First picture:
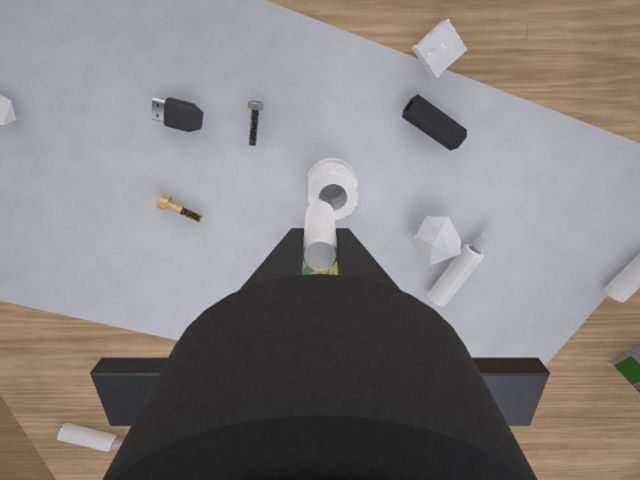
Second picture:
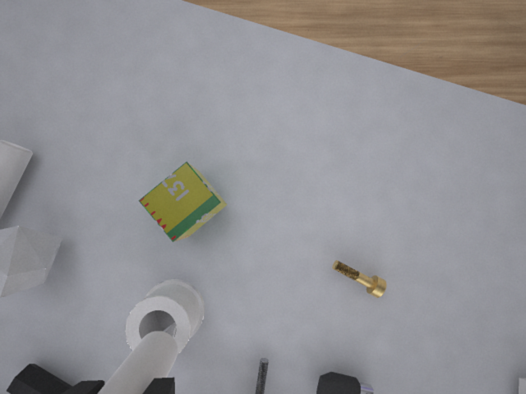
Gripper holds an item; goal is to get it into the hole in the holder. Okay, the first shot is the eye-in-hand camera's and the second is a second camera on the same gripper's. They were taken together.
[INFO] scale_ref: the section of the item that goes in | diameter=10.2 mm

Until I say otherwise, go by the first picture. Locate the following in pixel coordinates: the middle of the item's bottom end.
(319, 200)

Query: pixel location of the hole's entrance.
(333, 197)

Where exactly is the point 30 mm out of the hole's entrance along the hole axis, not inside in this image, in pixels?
(335, 217)

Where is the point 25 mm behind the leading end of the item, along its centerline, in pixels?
(319, 214)

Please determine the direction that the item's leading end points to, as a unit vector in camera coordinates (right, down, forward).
[0.00, -0.43, 0.90]

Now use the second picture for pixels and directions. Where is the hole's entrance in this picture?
(157, 329)

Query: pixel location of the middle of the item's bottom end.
(174, 325)

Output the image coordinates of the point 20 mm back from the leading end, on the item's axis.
(161, 345)

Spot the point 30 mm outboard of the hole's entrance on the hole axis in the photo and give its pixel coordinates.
(130, 360)

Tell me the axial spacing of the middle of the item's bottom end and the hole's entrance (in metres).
0.0002

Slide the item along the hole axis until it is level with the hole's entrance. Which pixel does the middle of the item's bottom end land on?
(174, 324)

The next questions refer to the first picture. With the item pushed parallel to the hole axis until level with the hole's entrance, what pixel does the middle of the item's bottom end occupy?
(319, 200)

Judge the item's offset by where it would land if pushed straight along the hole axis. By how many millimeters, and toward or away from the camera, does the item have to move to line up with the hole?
1.2 mm toward the camera.

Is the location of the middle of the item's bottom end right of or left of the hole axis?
Left

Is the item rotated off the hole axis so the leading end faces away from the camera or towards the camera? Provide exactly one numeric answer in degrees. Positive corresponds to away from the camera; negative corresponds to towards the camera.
2.7

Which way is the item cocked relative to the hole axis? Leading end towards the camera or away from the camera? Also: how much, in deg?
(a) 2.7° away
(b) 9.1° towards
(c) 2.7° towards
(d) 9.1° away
a

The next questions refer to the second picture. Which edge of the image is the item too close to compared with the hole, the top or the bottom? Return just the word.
top

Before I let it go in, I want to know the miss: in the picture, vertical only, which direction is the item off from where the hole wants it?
Up

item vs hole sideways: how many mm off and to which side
8.2 mm, right
